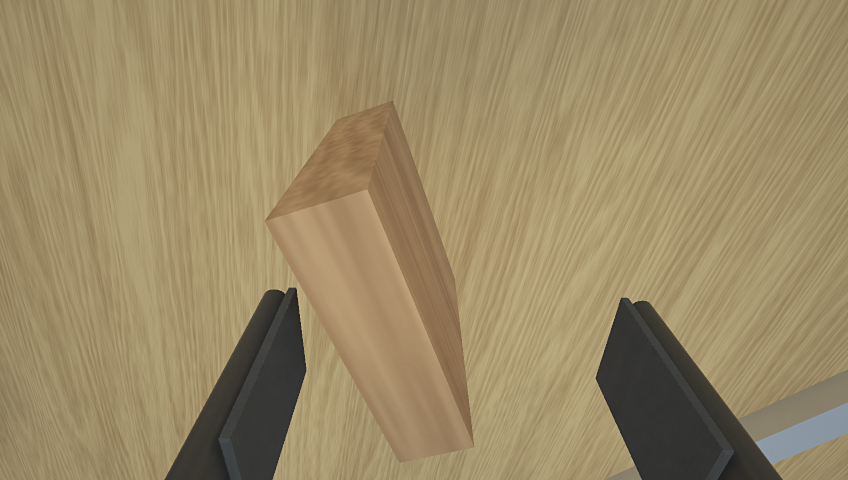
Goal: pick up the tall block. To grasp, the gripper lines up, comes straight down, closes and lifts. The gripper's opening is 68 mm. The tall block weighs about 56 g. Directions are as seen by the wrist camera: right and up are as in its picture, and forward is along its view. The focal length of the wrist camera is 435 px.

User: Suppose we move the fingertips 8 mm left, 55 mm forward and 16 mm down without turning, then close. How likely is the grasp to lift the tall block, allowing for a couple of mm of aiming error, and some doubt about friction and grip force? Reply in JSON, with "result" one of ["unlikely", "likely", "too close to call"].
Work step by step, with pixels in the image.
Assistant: Open fingertips: [322, 343] and [517, 349]
Their height above the table: 24 mm
Way in: clear.
The fingers overlap it by 49 mm from their tips.
They meet a corner or a slope.
That's too steep for friction to hold.
Answer: {"result": "unlikely"}
